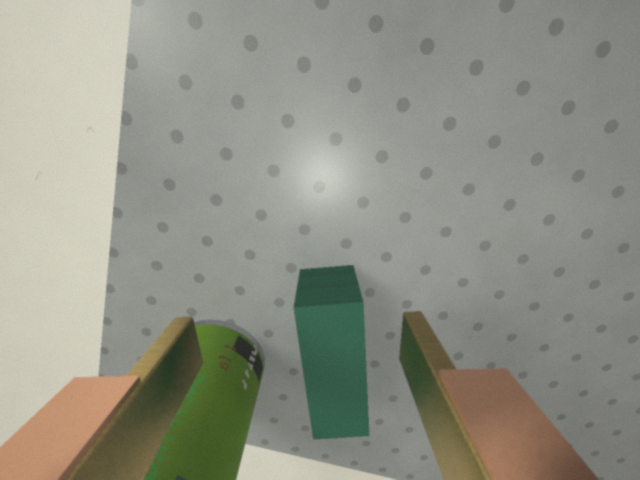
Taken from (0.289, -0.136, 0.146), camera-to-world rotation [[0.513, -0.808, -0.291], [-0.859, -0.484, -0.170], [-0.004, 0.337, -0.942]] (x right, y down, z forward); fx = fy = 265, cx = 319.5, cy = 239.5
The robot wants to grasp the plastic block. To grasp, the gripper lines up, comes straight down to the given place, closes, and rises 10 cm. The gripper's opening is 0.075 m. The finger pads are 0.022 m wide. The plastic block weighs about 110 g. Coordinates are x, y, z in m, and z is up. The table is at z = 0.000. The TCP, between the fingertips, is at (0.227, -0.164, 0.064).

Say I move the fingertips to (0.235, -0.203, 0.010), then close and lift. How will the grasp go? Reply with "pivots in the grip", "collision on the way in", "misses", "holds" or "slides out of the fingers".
collision on the way in

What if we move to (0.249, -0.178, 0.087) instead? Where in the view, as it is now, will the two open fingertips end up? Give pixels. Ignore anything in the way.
(242, 361) and (509, 355)

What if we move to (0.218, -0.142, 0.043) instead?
(167, 299) and (333, 295)

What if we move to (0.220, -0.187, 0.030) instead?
(265, 321) and (409, 318)

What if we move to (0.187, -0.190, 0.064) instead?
(221, 427) and (392, 424)
